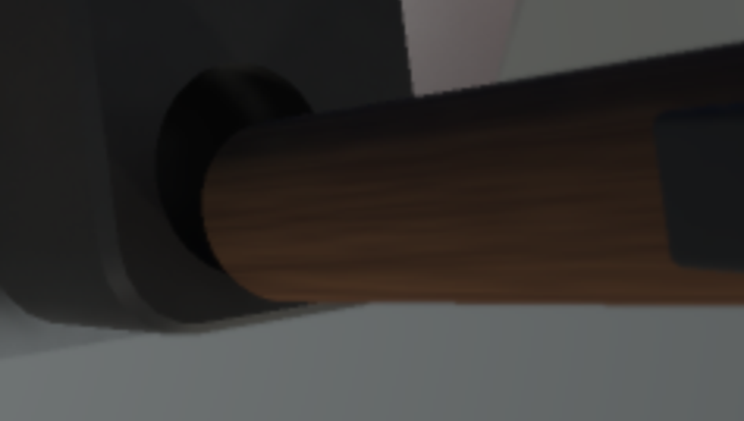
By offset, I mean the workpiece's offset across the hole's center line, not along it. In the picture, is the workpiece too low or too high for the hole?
It's too low in the picture.
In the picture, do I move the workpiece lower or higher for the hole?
Move it higher in the picture.
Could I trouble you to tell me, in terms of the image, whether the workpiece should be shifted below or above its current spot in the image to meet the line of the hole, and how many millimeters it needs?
Above, 4.5 mm
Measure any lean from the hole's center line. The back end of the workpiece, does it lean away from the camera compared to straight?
No
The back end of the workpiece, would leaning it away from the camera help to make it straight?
Yes
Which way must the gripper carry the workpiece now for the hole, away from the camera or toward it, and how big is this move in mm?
Toward the camera, 2.1 mm.
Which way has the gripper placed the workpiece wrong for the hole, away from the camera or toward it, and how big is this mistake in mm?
Away from the camera, 2.1 mm.
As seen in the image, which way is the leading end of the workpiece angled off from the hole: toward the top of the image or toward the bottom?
bottom
